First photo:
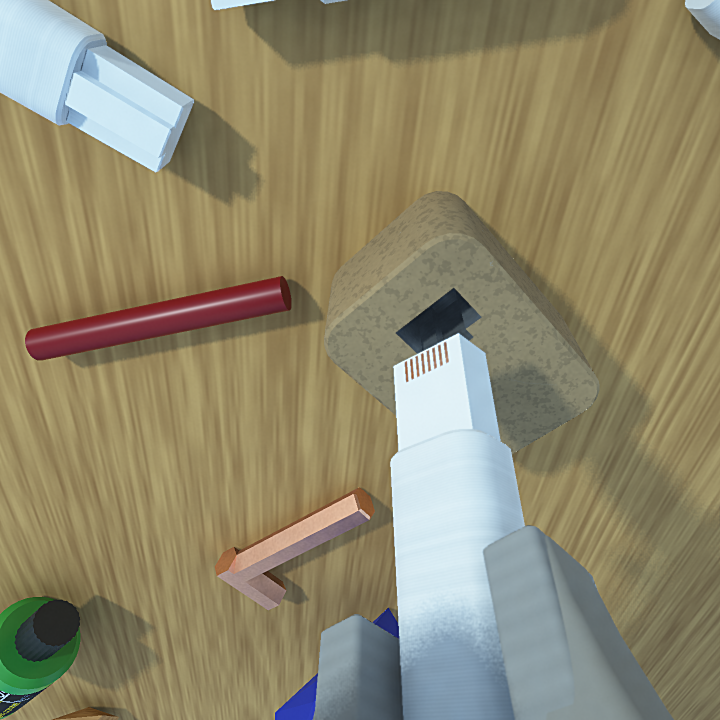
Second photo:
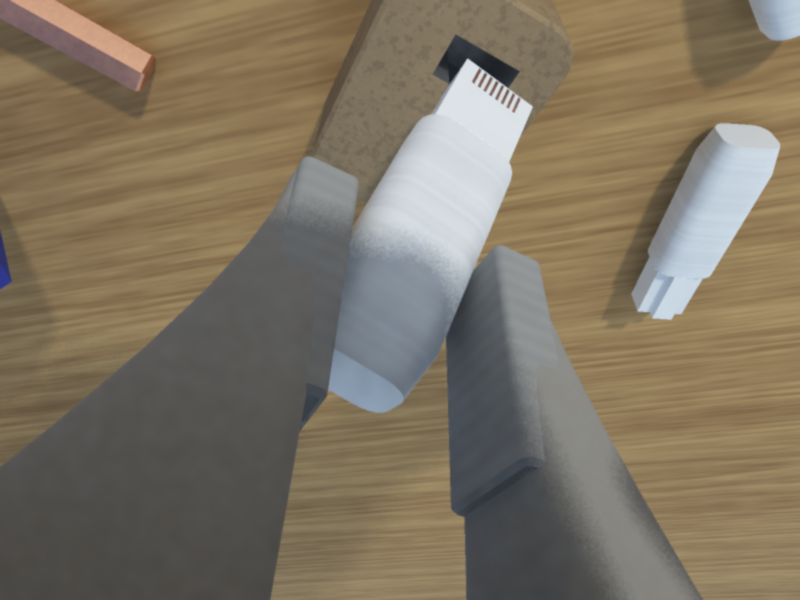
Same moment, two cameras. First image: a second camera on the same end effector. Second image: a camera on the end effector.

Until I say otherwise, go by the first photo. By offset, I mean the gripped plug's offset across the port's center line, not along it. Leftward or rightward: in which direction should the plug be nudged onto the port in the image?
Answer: Rightward
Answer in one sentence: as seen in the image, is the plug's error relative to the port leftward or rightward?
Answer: Its error is leftward.
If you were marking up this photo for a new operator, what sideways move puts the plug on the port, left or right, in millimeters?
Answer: Right, 1 mm
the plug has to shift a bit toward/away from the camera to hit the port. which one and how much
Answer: away, 2 mm
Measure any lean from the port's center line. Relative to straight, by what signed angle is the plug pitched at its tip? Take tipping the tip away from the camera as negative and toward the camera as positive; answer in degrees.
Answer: +21.7°
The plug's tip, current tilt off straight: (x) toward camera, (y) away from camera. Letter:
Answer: x
